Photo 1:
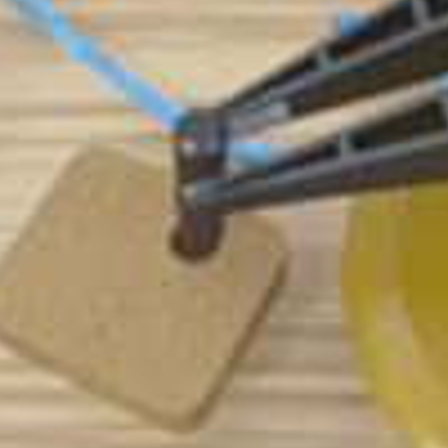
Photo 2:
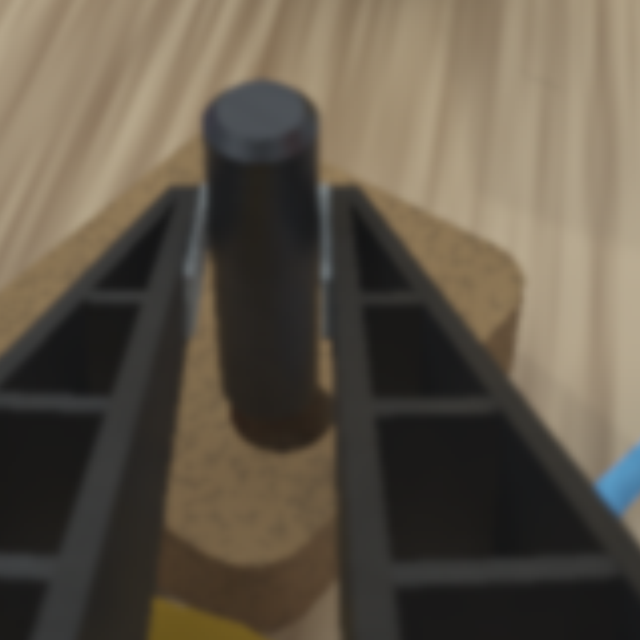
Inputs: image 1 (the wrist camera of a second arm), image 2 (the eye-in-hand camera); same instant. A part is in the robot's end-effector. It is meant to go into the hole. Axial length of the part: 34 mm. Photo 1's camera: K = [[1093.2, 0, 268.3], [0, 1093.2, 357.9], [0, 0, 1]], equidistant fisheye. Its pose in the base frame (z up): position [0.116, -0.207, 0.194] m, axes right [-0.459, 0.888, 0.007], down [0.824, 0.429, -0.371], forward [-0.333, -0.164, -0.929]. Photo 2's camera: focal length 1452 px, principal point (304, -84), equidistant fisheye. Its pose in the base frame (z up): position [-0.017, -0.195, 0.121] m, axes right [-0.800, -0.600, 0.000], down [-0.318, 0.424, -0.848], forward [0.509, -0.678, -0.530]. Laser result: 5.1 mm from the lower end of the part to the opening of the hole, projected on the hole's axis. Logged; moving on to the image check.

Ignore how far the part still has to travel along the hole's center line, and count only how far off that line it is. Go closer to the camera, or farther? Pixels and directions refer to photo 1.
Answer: Farther.
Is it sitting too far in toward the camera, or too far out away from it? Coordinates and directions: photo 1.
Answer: Too far in toward the camera
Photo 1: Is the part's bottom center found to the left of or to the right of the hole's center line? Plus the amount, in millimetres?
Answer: Right, 1 mm
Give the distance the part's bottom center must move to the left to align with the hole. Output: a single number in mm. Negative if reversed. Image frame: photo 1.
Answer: +1
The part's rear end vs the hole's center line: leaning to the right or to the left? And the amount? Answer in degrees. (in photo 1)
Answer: Right, 2.5°
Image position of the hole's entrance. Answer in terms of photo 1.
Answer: (195, 240)
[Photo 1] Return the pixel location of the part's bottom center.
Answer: (201, 231)
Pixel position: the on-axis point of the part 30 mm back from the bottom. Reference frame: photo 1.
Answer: (200, 141)
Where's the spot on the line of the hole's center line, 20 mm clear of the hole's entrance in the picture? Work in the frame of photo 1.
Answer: (188, 186)
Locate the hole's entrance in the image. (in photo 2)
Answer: (282, 411)
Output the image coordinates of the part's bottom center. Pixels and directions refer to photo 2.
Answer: (269, 388)
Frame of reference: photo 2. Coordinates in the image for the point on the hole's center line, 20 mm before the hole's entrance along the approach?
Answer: (279, 263)
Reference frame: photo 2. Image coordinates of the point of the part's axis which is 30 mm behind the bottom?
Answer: (261, 149)
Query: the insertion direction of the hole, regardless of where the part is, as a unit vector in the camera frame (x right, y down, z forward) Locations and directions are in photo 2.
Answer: [0.00, 0.85, 0.53]
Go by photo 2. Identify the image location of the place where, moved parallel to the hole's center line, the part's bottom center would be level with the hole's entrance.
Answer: (270, 422)
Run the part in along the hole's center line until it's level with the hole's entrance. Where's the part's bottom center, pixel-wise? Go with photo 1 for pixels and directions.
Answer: (202, 244)
